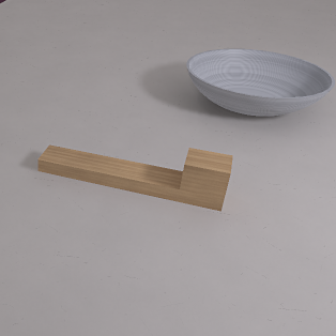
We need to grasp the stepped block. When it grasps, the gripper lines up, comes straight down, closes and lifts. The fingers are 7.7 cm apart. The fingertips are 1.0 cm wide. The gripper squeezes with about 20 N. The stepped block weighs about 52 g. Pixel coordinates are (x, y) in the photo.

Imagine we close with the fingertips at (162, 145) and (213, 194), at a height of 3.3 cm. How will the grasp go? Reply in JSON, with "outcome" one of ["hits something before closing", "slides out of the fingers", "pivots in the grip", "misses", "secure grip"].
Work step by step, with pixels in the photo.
Way in: clear.
The fingers overlap it by 0.4 cm from their tips.
They meet a corner or a slope.
That's too steep for friction to hold.
Answer: {"outcome": "slides out of the fingers"}
